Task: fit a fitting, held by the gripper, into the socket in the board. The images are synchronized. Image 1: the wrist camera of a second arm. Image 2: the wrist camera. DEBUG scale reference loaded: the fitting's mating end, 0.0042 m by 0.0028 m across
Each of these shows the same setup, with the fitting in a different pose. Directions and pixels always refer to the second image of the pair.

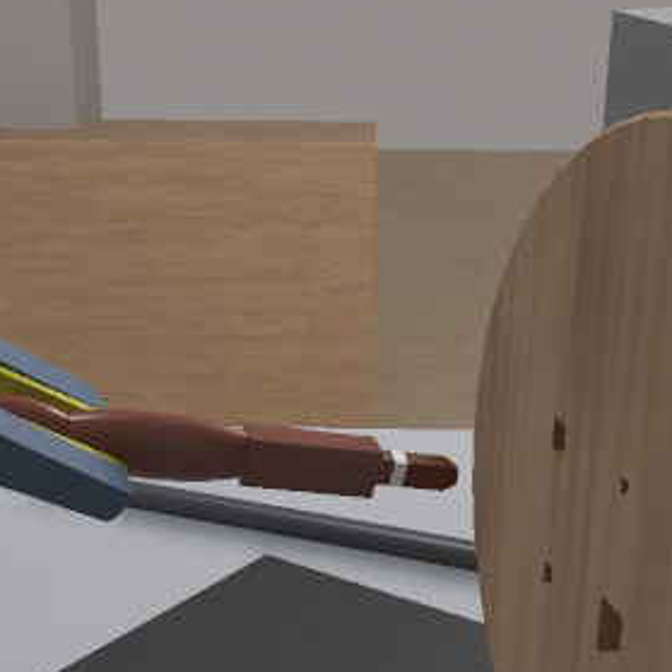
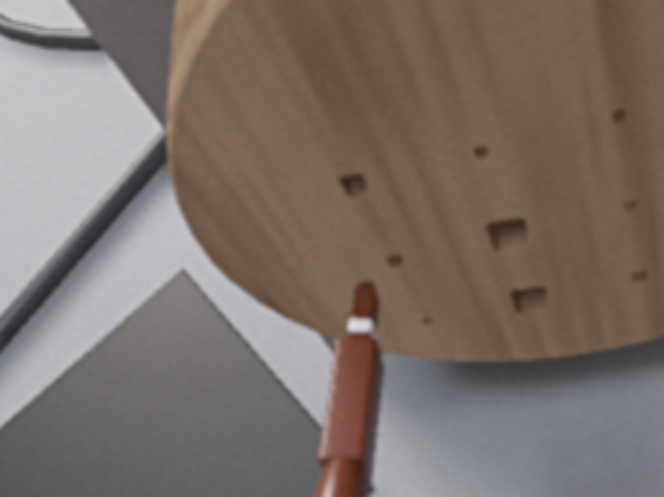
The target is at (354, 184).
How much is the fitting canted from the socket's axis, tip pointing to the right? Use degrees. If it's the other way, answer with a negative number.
8
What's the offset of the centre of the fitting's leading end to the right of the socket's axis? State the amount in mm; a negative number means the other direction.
0.9
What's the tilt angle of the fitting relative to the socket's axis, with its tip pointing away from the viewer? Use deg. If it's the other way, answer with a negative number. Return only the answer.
9
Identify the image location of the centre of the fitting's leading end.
(368, 286)

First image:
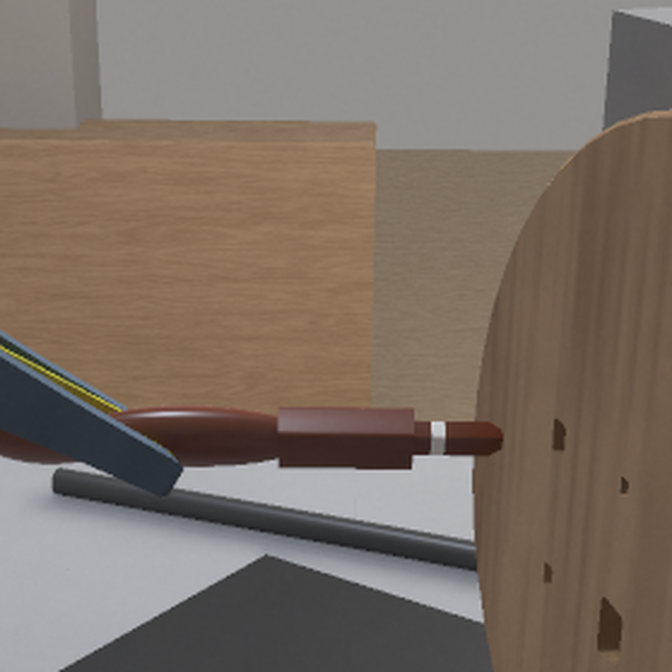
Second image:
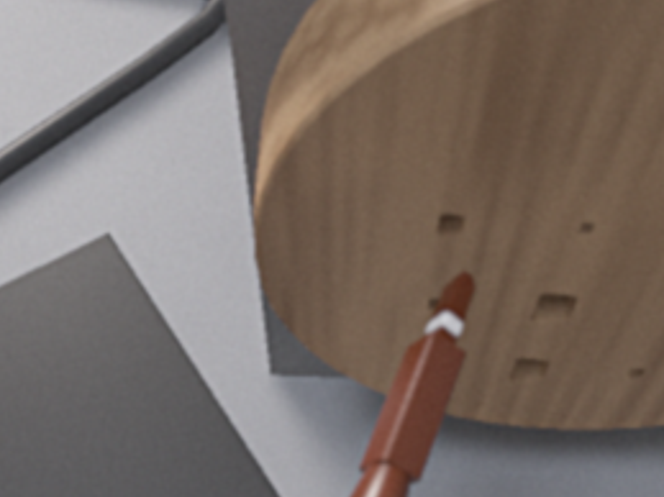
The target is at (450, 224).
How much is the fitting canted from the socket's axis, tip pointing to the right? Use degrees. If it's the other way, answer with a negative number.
19
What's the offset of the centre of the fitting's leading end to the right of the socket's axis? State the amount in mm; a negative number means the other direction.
1.5
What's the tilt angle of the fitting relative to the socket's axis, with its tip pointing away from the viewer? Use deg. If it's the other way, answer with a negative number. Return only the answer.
3
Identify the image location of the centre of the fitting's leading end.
(464, 276)

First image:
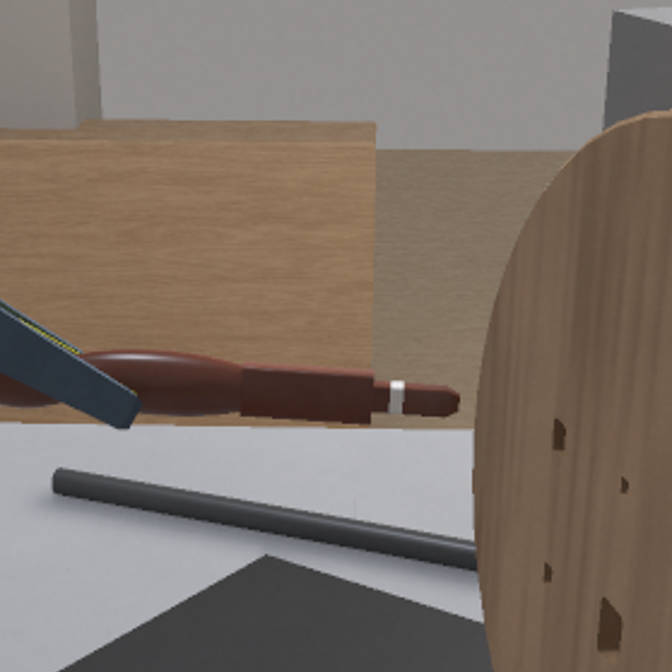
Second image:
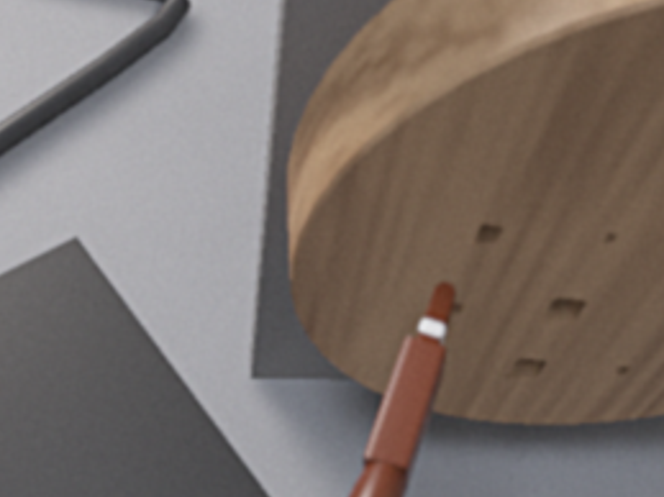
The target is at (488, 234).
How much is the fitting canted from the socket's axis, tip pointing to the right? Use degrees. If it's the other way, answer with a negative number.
19
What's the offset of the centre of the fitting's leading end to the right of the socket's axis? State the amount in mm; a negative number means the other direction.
-6.3
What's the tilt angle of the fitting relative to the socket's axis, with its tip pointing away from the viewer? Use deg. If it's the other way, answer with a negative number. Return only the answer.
10
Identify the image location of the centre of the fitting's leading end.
(447, 287)

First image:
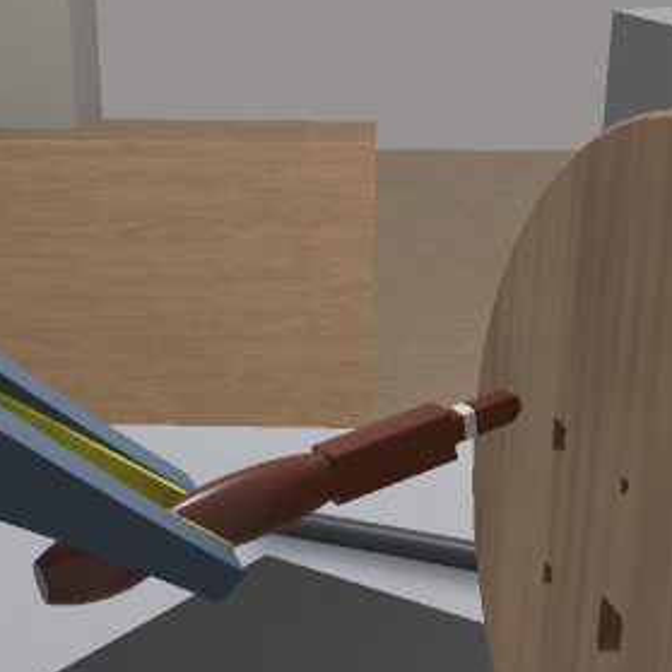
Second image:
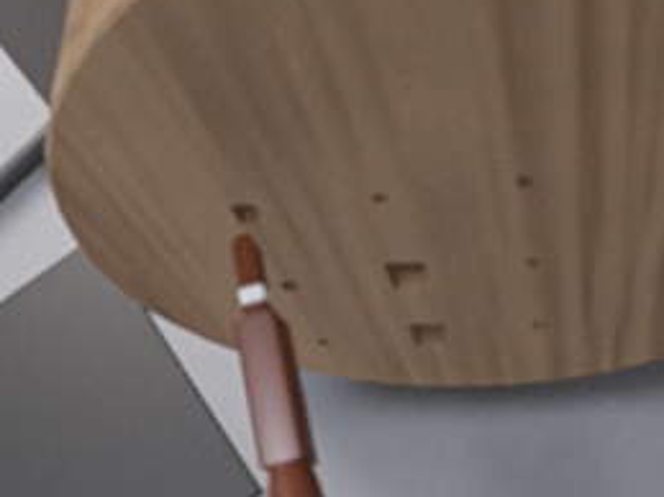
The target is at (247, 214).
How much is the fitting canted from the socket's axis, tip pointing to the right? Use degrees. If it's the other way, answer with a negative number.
-14
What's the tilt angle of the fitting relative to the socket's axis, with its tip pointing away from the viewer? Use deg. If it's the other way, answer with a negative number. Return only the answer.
-3
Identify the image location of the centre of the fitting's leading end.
(244, 237)
